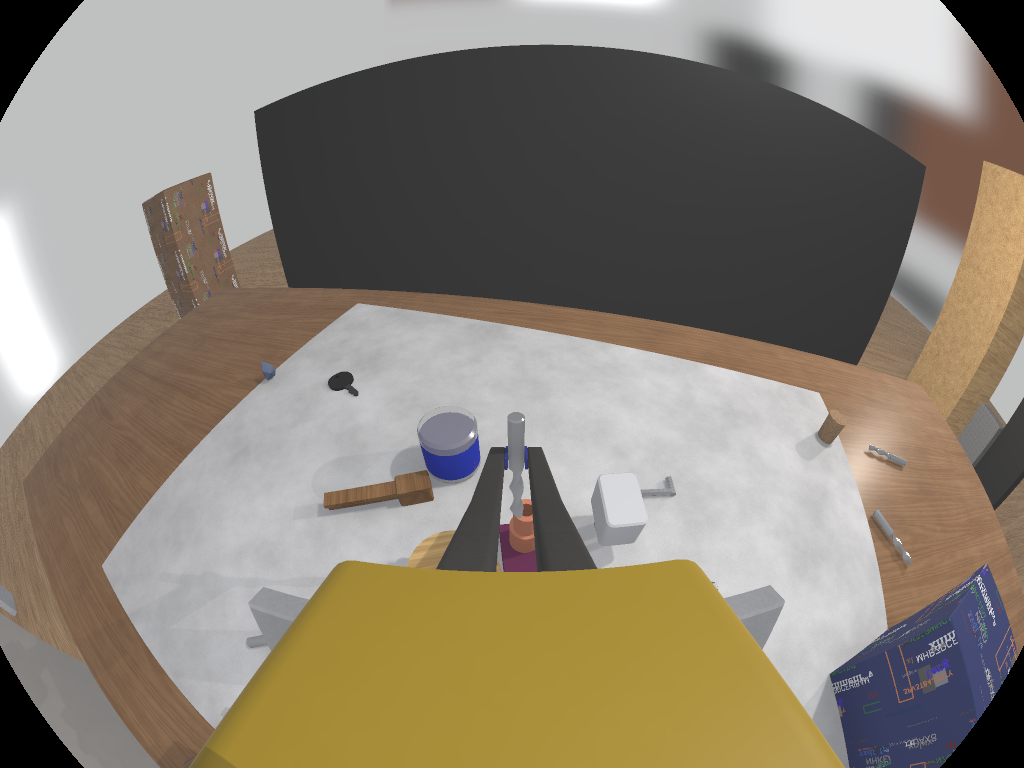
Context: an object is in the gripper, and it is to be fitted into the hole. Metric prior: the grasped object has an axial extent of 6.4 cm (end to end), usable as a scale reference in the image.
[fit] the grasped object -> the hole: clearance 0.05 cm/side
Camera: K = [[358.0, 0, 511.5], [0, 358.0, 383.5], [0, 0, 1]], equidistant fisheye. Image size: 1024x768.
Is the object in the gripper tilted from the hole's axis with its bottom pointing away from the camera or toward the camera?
Toward
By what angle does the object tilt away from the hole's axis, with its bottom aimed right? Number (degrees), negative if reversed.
1
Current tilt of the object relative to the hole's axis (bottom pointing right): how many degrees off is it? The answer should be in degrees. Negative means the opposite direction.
1
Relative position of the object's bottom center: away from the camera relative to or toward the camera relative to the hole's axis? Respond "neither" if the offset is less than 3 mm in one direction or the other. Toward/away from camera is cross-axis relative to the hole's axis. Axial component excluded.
Toward
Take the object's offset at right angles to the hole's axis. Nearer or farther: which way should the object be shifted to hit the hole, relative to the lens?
Farther
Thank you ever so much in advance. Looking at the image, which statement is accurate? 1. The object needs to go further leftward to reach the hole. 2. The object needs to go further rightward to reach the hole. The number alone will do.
2
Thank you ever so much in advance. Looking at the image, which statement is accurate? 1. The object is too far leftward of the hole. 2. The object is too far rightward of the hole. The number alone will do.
1
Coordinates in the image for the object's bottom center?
(516, 513)
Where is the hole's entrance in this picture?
(526, 510)
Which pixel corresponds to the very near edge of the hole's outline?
(526, 516)
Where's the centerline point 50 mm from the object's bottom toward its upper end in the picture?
(516, 443)
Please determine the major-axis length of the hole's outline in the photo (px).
15 px
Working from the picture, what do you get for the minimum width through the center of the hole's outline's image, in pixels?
13 px
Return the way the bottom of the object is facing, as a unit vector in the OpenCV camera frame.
[0.01, 0.83, 0.56]
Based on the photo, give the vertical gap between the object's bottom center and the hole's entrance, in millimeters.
2.5 mm
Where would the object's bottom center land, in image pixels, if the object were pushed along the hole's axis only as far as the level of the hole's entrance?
(516, 516)
